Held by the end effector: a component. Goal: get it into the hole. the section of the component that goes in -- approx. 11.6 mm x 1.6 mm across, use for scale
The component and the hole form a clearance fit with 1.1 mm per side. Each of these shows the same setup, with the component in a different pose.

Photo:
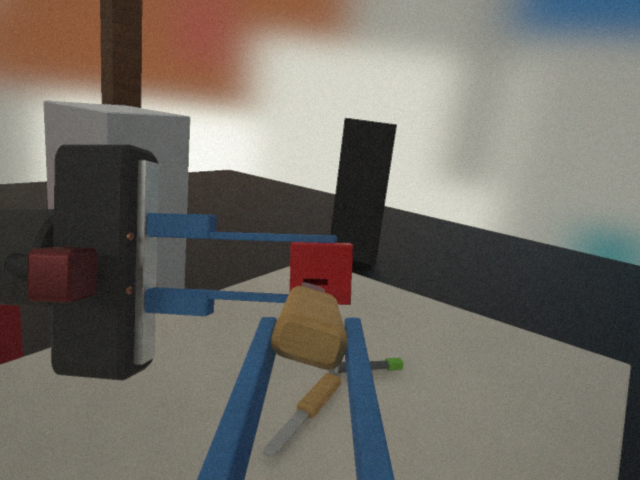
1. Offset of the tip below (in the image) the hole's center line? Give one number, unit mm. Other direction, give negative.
0.0

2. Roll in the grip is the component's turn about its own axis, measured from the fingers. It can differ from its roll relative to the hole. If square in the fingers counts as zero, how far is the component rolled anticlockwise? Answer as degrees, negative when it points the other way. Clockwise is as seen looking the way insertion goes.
-16

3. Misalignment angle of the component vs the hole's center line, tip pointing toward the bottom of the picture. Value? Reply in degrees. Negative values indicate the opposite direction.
0

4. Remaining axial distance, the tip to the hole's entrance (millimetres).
Unclear from nearly end-on: about 10 to 38 mm. A look from the side would settle it.

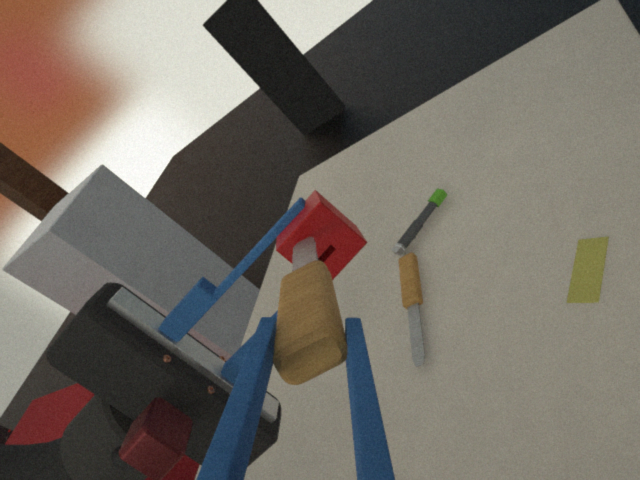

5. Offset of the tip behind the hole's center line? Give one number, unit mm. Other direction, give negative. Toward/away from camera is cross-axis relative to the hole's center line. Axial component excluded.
-11.4

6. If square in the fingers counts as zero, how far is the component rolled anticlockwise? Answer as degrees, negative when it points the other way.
28

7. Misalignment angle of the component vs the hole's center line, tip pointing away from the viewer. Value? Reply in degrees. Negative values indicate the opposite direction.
2
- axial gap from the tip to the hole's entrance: 1.7 mm

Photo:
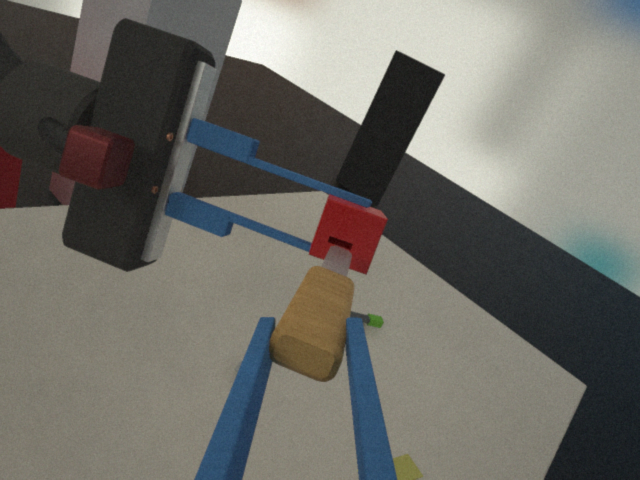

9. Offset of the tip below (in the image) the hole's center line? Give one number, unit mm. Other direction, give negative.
-0.7

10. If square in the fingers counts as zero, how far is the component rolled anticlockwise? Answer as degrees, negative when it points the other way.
-21

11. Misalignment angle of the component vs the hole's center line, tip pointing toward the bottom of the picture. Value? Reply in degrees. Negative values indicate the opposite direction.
-1

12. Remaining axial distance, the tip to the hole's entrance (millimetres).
Unclear from nearly end-on: about 13 to 40 mm. A look from the side would settle it.

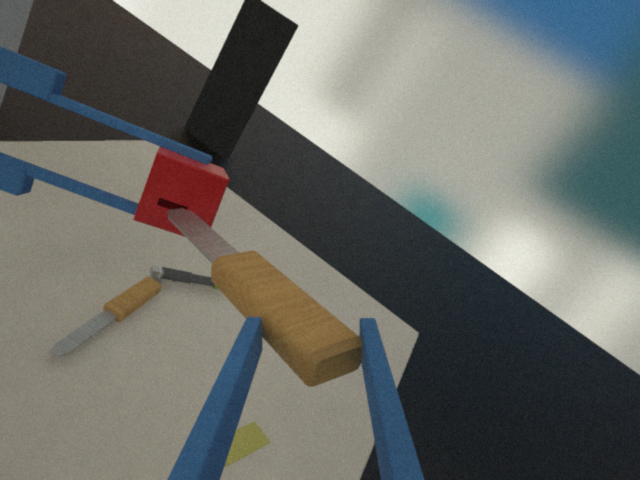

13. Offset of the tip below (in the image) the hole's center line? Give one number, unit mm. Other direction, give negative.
1.1

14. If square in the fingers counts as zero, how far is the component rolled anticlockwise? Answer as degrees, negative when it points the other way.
-5

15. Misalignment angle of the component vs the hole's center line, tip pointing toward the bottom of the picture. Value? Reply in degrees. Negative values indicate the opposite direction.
-7

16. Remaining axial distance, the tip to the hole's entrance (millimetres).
Unclear from nearly end-on: about 0 to 21 mm. A look from the side would settle it.

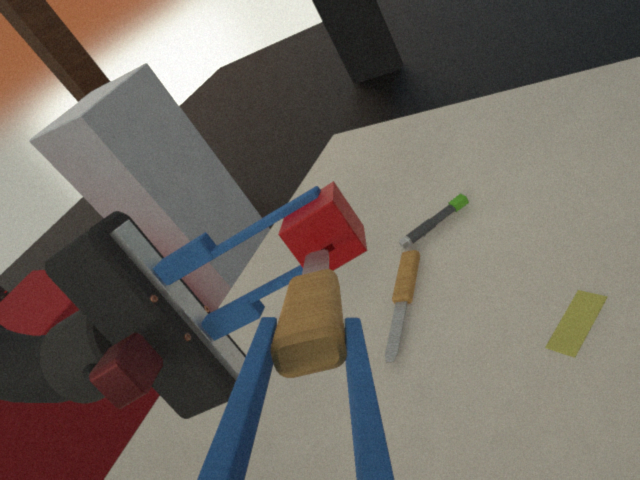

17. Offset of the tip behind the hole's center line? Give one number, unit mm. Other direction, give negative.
-3.2

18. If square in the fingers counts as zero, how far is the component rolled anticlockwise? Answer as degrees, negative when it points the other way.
14

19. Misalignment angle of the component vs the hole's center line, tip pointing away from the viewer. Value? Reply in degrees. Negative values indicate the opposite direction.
11
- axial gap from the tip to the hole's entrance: 7.5 mm
